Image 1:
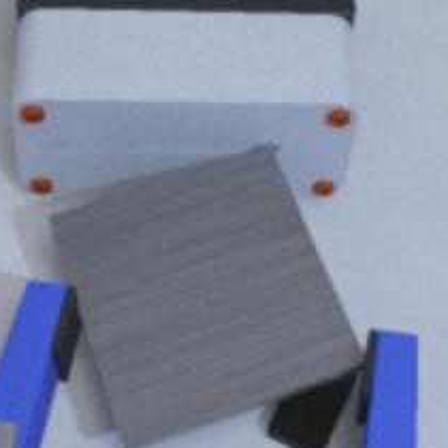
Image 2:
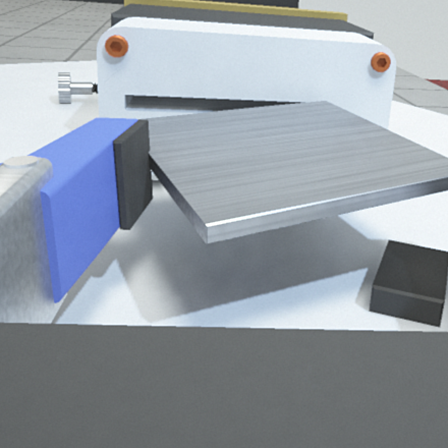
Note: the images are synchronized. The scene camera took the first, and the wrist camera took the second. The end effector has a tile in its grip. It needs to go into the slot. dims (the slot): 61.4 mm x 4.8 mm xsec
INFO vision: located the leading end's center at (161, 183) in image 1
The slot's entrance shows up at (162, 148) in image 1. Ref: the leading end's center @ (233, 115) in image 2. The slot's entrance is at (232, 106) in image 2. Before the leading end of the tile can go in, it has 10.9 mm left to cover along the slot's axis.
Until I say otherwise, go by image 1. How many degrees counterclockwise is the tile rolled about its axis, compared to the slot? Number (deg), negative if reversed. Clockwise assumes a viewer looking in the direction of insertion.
3

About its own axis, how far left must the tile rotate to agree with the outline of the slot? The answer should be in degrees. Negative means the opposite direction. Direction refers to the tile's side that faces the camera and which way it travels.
-3

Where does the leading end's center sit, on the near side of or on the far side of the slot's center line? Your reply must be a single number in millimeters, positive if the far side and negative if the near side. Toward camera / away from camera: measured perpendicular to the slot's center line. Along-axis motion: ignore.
-0.2
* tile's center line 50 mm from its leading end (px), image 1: (228, 354)
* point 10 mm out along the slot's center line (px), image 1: (162, 180)
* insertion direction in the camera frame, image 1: [-0.05, -0.81, 0.58]
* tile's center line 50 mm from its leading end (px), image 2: (321, 176)
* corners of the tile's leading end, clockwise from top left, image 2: (122, 120), (325, 100), (324, 111), (123, 133)
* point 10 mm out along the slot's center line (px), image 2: (233, 115)
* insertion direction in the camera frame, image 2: [-0.20, -0.32, 0.93]
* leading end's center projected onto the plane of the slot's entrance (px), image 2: (232, 106)
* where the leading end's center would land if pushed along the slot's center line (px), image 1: (162, 148)
